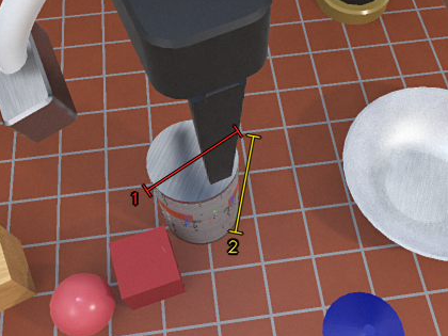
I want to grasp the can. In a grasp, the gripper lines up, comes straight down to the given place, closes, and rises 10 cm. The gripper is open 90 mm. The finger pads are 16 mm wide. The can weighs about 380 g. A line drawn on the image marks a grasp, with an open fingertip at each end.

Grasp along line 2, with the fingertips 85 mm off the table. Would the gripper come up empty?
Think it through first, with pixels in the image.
Open fingertips: (235, 232) and (253, 136)
Way in: clear.
The fingers overlap it by 25 mm from their tips.
They meet a corner or a slope.
That's too steep for friction to hold.
Answer: Yes.
